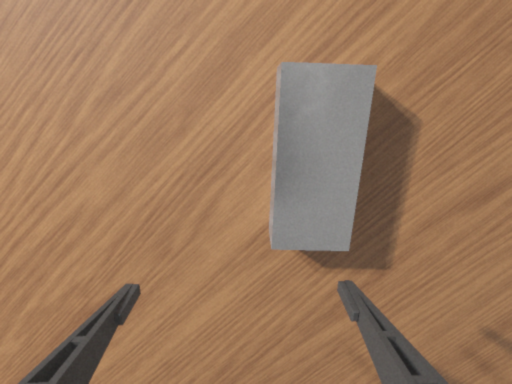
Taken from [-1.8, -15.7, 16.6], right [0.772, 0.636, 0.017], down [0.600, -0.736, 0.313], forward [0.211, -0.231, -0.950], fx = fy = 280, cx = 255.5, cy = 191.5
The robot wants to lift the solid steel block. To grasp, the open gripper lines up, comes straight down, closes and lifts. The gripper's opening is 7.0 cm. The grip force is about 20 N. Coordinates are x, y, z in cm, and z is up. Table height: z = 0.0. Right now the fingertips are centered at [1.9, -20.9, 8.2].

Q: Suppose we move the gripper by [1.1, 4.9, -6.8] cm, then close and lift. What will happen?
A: It's held firmly, and lifts cleanly.

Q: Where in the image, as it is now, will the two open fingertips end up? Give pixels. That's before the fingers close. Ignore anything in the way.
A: [250, 162] and [376, 161]

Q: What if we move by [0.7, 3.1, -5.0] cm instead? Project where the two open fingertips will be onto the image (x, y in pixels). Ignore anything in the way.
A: [222, 191] and [360, 190]

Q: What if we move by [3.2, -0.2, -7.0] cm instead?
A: [225, 244] and [338, 243]

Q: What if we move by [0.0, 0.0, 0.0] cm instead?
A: [140, 287] and [336, 284]

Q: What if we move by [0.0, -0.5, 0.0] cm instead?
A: [132, 297] and [327, 294]
